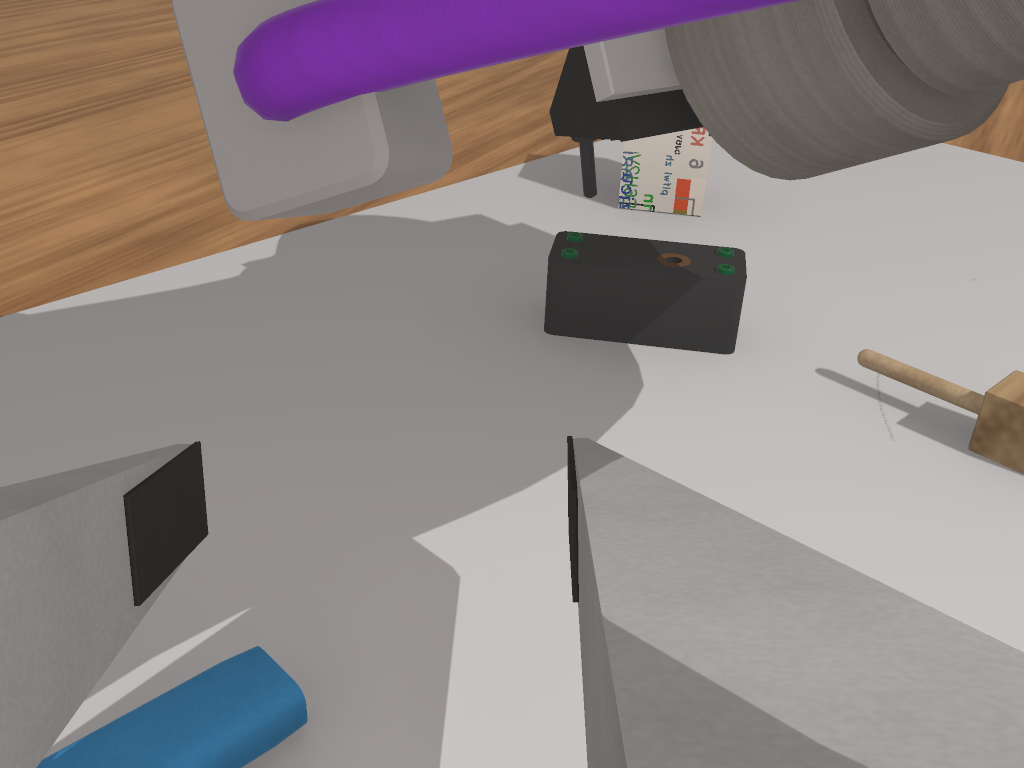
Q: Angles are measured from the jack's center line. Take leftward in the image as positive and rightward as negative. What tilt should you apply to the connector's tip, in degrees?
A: 8°
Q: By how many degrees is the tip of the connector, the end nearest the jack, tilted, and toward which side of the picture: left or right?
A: 8° to the right
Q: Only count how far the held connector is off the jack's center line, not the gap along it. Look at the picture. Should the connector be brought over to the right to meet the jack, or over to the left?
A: right
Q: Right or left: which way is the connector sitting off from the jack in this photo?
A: left
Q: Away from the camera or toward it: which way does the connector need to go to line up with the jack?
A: toward
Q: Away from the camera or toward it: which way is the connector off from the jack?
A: away
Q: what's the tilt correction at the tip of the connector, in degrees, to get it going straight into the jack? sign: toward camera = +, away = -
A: +7°
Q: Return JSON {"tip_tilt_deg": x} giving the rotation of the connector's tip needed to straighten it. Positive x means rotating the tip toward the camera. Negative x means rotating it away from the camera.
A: {"tip_tilt_deg": 7}
